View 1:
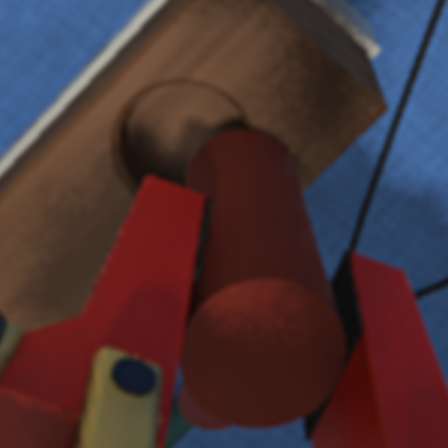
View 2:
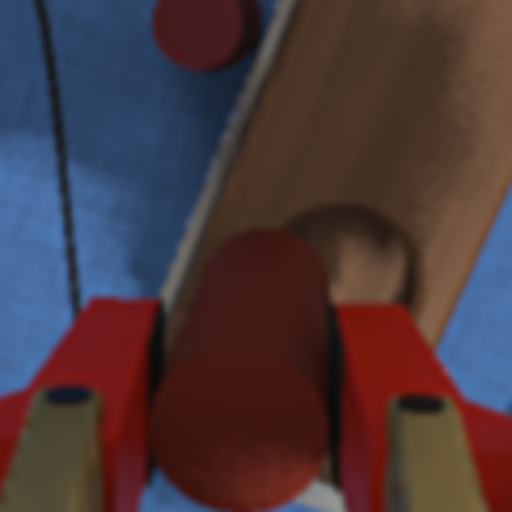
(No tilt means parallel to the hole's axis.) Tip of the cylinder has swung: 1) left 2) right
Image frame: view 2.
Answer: 2

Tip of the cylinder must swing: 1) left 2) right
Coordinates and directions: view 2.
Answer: 1

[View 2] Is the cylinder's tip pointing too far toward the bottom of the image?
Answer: No

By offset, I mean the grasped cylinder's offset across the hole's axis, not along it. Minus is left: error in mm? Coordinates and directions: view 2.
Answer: -12.6 mm

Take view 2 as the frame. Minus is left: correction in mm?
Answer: 12.6 mm

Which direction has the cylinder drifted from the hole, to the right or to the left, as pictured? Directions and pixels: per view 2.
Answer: It has drifted to the left.
